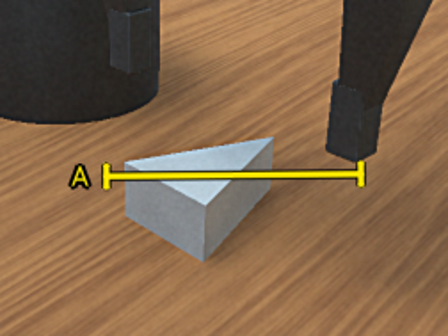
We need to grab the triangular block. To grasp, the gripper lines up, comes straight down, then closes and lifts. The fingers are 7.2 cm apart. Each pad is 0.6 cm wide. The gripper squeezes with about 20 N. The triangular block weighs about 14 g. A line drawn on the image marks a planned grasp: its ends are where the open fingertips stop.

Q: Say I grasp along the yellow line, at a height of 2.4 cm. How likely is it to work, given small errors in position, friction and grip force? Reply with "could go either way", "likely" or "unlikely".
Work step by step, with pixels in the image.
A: Open fingertips: [106, 176] and [360, 174]
Way in: clear.
Between the pads: nothing. They close 0.5 cm short of it.
Answer: unlikely
